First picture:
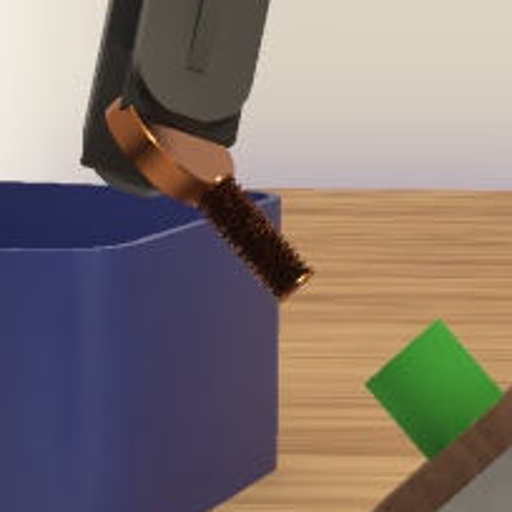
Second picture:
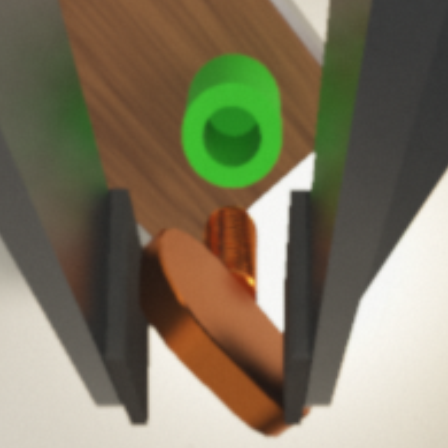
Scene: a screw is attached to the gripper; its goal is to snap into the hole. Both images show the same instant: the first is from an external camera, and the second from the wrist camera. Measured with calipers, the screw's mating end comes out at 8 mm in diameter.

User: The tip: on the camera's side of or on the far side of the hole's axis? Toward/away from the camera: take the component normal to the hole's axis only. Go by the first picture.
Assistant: camera's side
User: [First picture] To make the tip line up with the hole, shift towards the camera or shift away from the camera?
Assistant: away
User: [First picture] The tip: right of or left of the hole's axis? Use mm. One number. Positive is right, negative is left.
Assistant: -5.9
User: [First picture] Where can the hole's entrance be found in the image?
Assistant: x=401, y=351
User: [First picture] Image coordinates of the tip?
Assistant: x=297, y=288
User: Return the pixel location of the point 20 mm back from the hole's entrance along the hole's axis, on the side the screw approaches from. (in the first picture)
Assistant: x=316, y=252
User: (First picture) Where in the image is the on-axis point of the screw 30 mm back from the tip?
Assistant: x=170, y=139
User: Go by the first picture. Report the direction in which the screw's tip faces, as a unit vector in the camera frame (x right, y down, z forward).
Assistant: [0.66, 0.74, -0.13]
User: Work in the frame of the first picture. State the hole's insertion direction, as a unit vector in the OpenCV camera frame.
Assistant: [0.66, 0.74, -0.13]
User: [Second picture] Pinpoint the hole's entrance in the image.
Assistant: x=232, y=137
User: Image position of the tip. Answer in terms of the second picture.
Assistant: x=231, y=231
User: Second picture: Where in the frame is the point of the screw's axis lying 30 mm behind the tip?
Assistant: x=226, y=337
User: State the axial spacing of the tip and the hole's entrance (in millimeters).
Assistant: 17.5 mm
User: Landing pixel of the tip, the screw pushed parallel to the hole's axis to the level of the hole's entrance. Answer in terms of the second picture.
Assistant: x=233, y=184
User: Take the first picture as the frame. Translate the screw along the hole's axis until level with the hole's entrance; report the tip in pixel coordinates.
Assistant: x=372, y=376
